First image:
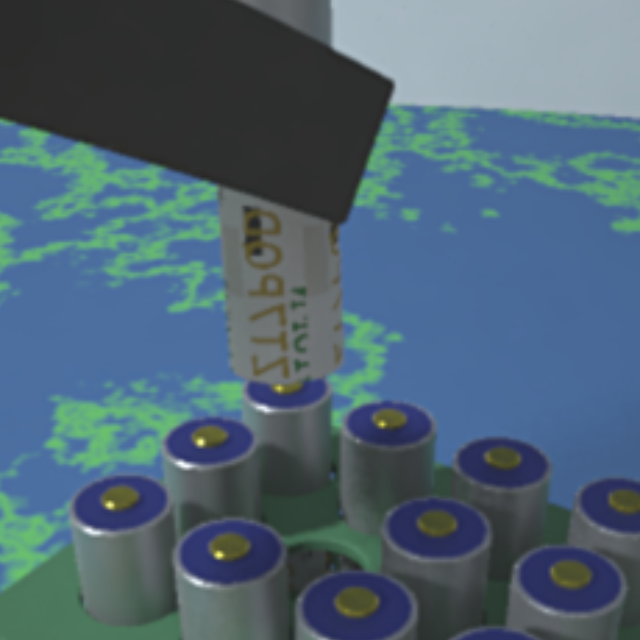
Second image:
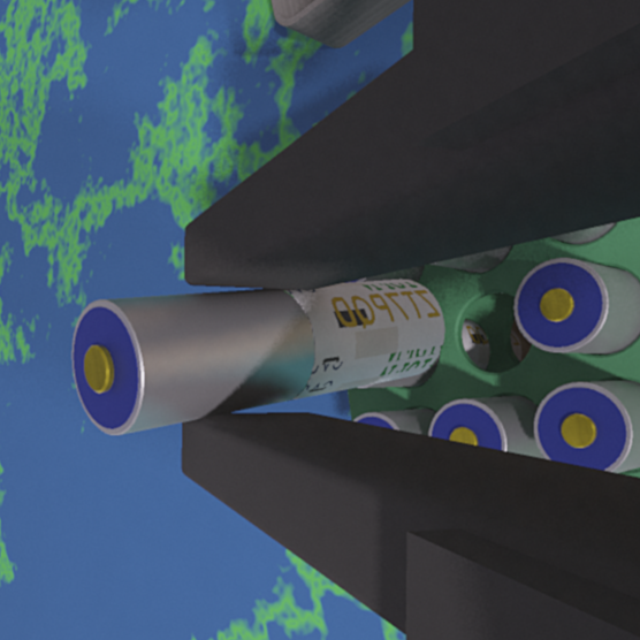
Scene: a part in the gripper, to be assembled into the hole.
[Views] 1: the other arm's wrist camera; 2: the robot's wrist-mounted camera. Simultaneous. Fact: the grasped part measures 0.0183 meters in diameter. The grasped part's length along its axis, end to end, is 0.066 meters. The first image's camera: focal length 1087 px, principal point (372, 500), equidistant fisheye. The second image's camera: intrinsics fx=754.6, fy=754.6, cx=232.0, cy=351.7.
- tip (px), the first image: (287, 364)
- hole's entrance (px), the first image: (317, 569)
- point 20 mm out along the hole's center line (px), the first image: (316, 479)
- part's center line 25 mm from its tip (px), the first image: (278, 211)
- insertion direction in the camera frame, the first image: [-0.02, 0.82, 0.57]
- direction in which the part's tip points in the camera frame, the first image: [0.02, 0.88, 0.47]
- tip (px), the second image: (404, 327)
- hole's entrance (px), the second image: (493, 332)
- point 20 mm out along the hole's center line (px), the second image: (447, 329)
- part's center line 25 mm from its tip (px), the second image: (311, 340)
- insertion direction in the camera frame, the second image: [0.73, 0.01, 0.68]
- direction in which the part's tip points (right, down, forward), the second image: [0.76, -0.10, 0.64]
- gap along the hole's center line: 45 mm
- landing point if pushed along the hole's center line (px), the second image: (516, 334)
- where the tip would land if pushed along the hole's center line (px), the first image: (292, 582)
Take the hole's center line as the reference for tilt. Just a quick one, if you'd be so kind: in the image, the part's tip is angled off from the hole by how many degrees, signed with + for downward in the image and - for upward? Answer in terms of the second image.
-7°
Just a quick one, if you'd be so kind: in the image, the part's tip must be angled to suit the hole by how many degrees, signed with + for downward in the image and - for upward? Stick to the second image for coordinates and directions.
+7°
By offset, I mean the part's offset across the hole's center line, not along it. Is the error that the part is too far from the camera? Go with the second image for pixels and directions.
No
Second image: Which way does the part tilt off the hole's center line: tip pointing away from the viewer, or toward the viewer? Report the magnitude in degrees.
3° toward
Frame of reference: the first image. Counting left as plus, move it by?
-5 mm
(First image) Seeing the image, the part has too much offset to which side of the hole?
The left
